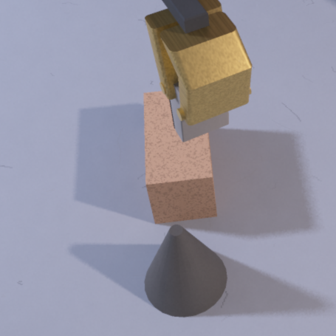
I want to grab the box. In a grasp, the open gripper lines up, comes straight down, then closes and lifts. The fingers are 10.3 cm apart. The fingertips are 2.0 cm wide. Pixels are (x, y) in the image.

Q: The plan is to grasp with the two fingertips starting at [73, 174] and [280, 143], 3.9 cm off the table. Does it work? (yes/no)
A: no
